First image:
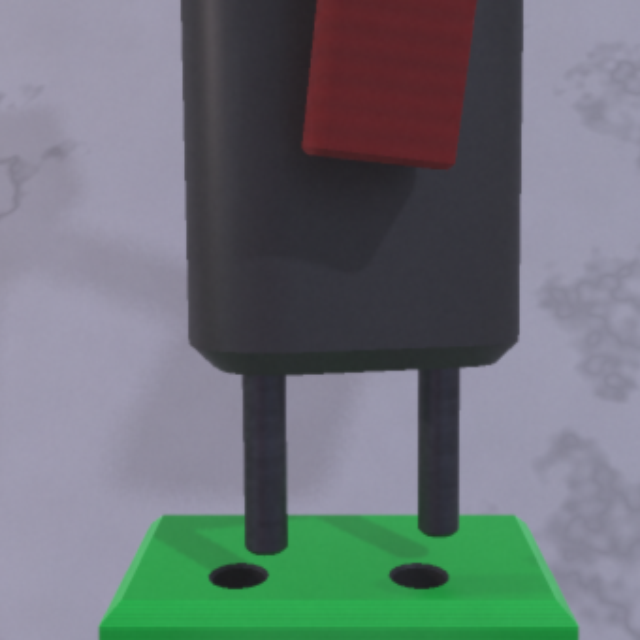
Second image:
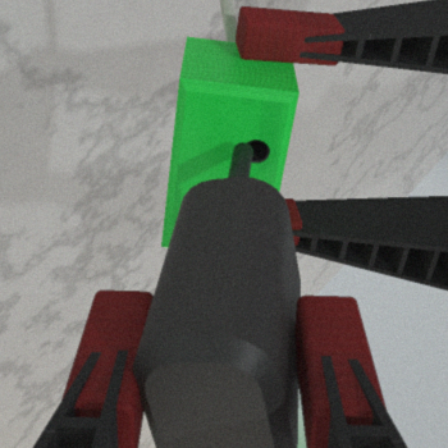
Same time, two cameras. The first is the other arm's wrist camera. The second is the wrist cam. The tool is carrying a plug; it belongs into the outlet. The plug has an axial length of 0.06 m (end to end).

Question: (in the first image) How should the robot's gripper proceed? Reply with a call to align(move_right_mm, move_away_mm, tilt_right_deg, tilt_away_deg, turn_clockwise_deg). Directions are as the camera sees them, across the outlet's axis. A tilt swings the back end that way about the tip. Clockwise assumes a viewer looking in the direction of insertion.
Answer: align(-2.7, -0.3, 0, -6, 18)
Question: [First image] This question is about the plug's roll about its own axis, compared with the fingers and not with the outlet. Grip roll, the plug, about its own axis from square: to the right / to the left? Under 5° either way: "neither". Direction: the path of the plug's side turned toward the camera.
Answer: right
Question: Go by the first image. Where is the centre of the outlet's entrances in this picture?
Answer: [328, 575]
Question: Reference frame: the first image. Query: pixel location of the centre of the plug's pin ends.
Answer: [354, 541]
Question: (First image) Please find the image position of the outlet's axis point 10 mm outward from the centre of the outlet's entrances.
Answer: [328, 485]
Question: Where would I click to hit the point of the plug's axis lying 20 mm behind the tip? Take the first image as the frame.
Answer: [353, 351]
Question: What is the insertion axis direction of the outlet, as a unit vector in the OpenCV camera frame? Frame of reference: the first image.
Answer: [0.00, 0.98, 0.21]
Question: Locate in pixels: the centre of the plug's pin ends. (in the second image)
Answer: [250, 185]
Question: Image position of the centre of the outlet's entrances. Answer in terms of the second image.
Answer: [249, 186]
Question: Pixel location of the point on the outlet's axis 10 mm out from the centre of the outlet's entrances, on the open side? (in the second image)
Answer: [250, 213]
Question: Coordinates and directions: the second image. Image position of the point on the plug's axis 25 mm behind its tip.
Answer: [239, 262]
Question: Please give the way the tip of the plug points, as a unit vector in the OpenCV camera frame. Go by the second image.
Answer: [0.13, -0.41, 0.90]
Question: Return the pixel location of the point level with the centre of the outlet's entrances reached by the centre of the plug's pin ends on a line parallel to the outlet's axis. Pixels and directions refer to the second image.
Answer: [250, 176]
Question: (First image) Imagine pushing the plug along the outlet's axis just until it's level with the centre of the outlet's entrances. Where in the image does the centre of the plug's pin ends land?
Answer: [354, 574]
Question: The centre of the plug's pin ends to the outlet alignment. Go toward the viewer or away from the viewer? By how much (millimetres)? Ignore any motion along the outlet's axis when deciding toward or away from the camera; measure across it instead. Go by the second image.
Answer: away, 3 mm
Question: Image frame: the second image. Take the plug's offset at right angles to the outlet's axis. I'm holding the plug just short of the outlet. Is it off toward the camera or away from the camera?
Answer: It's off toward the camera.
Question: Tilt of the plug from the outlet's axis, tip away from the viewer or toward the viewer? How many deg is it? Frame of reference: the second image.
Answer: away, 1°
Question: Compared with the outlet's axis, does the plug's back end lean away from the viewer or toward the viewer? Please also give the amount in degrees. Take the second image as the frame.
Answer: toward, 1°
